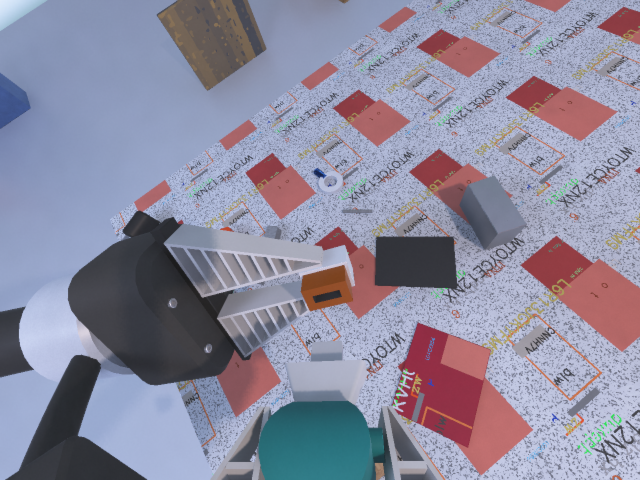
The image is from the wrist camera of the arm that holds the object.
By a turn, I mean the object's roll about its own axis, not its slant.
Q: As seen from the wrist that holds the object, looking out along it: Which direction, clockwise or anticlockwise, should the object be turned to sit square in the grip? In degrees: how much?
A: Clockwise, 9 degrees
